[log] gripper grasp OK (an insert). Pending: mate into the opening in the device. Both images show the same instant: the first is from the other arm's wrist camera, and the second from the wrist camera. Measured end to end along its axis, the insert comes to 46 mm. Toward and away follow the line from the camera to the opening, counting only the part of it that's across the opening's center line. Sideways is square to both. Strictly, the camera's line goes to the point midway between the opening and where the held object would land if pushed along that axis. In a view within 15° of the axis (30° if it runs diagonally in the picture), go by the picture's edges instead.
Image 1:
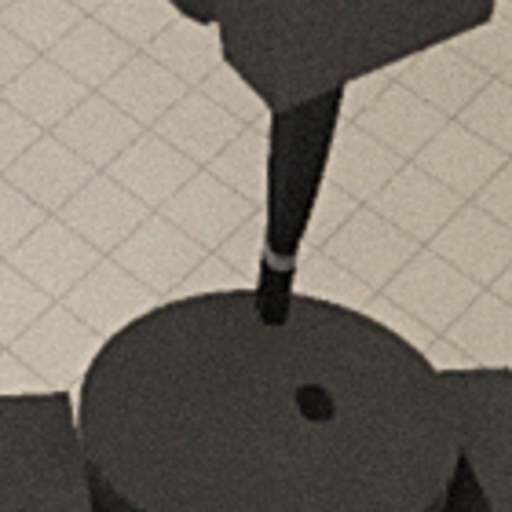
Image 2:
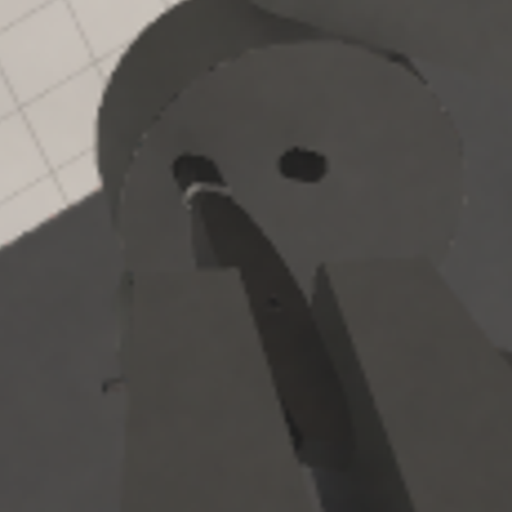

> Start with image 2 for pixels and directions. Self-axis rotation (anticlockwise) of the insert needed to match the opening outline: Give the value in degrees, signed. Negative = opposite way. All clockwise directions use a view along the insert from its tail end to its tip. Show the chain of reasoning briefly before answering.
Across its tip, its midline runs from (172, 164) to (215, 171)
Matched to the opening, that would run from (173, 162) to (215, 172)
So it's rolled about 5° anticlockwise
=> -5
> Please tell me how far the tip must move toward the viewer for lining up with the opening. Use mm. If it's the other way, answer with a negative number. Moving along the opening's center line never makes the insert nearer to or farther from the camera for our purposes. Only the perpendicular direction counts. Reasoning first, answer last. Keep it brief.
Image 2: tip at (194, 167), opening at (302, 165)
Image 1: tip at (270, 311), opening at (314, 402)
Let g be the gap along the axis, d the offset away from image 2's camera, and s the offset to the right in image 2
s ≈ -8.1 mm
In image 2 it looks -4.1 mm out along the axis: 0.45 g + 0.89 d + 0.05 s = -4.1
In image 1 it looks 6.8 mm out along the axis: 0.73 g - 0.61 d - 0.32 s = 6.8
Solving: g = 1.6 mm, d = -5.0 mm
=> -5.0
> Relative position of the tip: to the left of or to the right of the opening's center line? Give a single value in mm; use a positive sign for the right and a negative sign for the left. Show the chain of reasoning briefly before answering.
Tip at (194, 167), opening at (302, 165)
Gap along the axis ≈ 1.6 mm
Pushed straight in, it lands at (191, 160)
Its miss has a component of 98.9 px to the left
Scale that way ≈ 12.18 px/mm
Offset = 98.9 / 12.18 = 8.1 mm
=> -8.1
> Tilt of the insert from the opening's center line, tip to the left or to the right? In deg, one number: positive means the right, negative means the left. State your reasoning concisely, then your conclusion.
Tip at (194, 167)
30 mm back along its center line: (271, 337)
If it were straight, that would be at (263, 336)
The difference has a component of 6.9 px to the right
At about 14.43 px/mm, that's 6.9 / 14.43 = 0.5 mm
Its tail end leans asin(0.5 / 30) = 1° that way, so its tip points to the left
=> -1
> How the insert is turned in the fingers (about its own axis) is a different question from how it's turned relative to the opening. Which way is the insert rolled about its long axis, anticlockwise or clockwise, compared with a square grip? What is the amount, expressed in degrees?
Clockwise, 14°
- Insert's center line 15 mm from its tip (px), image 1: (294, 163)
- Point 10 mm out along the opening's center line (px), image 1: (333, 306)
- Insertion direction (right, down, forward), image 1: [0.04, 0.68, 0.73]
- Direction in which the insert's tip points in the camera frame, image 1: [0.04, 0.67, 0.74]
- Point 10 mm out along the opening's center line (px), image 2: (328, 214)
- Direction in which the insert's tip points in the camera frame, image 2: [-0.06, -0.52, 0.85]
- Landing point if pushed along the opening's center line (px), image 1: (268, 325)
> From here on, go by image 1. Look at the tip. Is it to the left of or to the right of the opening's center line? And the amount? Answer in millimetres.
Left, 4.7 mm
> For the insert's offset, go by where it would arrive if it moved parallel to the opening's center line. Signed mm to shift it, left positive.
-4.7 mm
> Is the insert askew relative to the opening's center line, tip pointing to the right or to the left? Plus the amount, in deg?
0°
